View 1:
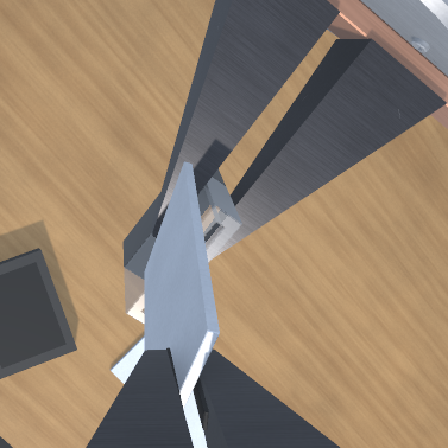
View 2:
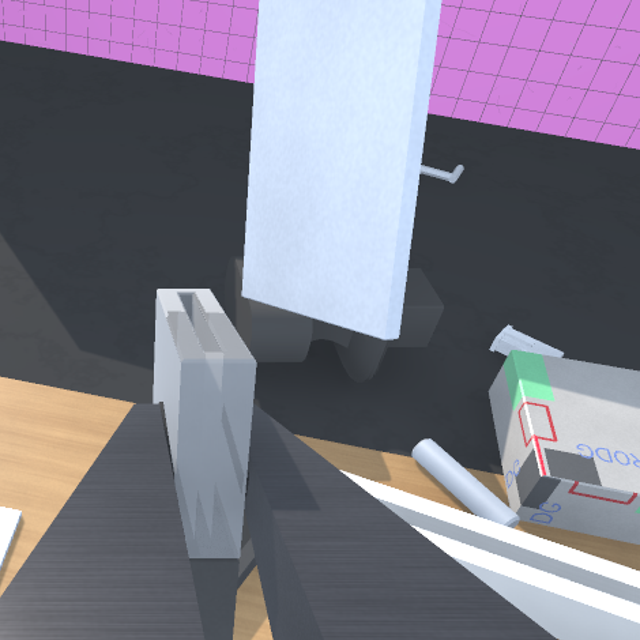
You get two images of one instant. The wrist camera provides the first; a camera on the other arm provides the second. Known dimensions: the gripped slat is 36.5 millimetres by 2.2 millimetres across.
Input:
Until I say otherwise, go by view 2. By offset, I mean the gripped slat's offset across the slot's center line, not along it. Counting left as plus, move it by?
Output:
17 mm

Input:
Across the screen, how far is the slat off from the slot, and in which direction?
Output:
17 mm to the right

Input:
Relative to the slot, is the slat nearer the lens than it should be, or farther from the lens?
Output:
Nearer

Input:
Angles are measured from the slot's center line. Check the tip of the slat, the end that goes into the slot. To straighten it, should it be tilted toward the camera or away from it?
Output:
Away from it
